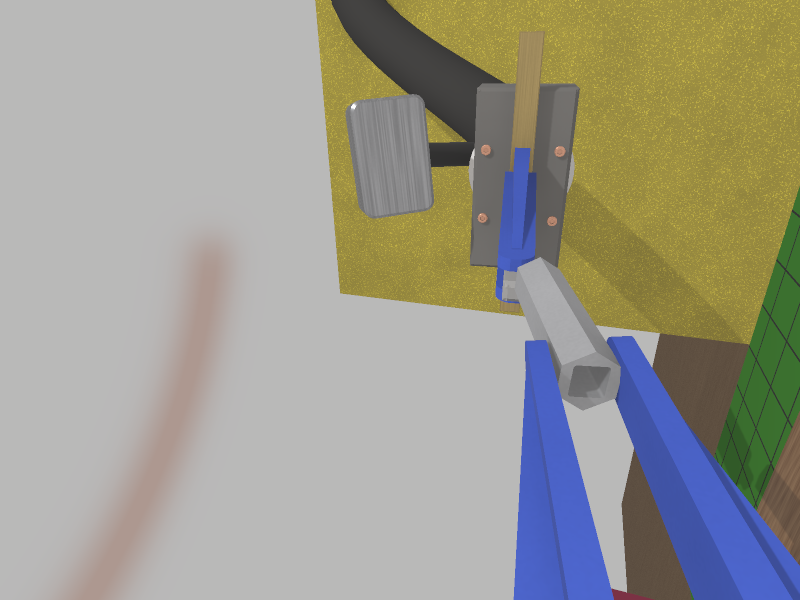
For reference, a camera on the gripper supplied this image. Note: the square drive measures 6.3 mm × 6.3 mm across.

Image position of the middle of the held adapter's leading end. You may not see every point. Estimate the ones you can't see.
[536, 279]

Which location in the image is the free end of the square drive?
[513, 293]

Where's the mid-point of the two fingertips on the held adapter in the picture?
[574, 352]

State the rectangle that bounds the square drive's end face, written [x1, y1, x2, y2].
[503, 284, 523, 302]

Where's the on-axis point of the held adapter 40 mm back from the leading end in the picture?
[576, 357]

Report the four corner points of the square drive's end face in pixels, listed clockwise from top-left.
[504, 284], [523, 285], [522, 302], [503, 301]

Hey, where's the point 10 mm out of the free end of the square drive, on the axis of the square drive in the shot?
[512, 309]

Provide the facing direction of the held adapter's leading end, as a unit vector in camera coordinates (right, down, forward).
[0.03, -0.42, 0.91]

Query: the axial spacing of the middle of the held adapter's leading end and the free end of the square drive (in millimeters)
3.4 mm

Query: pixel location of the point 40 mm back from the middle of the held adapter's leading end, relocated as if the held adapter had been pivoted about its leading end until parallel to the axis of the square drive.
[539, 360]

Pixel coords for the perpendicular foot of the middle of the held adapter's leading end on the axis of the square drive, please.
[513, 298]

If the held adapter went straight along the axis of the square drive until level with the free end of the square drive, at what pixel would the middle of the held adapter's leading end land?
[536, 274]

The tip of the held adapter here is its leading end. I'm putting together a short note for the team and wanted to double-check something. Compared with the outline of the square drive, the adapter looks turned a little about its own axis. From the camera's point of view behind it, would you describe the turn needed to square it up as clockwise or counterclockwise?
Counterclockwise

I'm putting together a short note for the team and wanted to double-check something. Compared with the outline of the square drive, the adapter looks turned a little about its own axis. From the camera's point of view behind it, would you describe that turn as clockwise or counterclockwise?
Clockwise

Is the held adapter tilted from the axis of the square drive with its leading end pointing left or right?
left

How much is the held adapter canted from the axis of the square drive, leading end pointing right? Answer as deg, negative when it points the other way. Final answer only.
-10

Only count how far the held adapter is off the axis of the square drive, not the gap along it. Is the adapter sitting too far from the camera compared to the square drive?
No

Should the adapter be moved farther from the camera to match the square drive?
Yes

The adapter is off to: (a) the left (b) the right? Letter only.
b

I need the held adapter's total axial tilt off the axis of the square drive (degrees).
10°
